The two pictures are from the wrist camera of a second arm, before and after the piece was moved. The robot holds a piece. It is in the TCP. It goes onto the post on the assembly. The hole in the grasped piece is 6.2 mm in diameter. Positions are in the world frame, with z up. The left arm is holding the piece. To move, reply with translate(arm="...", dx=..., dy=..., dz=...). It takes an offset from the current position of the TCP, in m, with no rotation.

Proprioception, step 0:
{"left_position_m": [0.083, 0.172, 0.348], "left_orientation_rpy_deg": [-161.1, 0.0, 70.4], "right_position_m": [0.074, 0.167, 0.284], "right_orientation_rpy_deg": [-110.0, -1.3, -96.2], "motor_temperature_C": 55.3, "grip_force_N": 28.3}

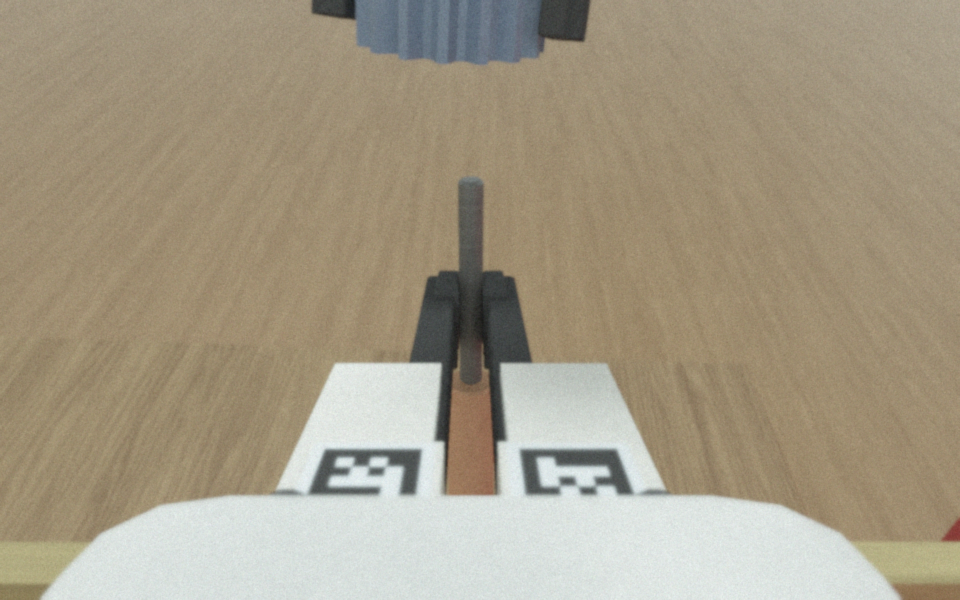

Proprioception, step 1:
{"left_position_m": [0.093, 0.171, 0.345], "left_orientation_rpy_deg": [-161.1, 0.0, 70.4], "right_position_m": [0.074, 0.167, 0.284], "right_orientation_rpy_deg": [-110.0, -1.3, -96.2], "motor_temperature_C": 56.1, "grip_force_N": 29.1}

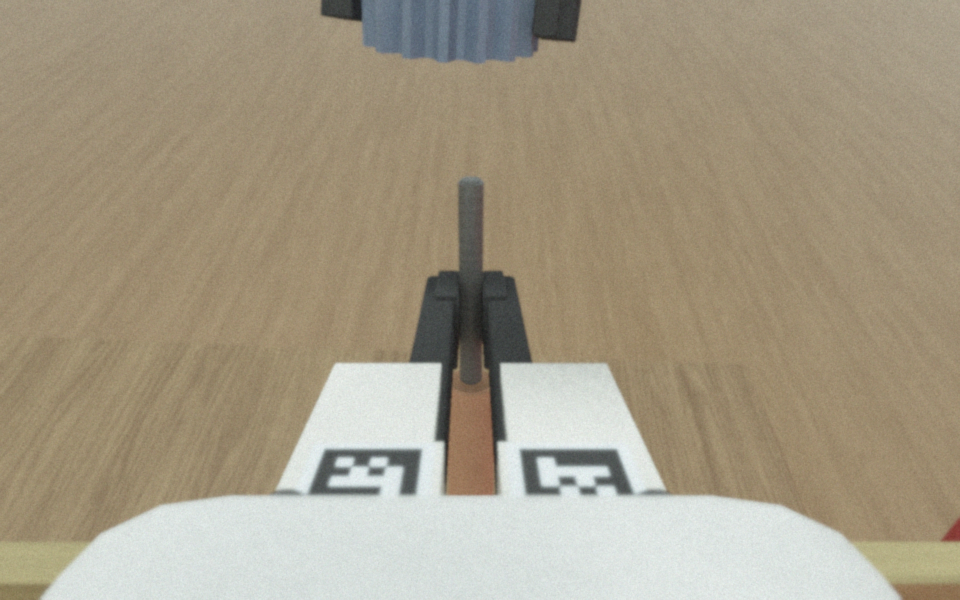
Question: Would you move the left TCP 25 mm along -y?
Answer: translate(arm="left", dx=0.000, dy=-0.025, dz=0.000)
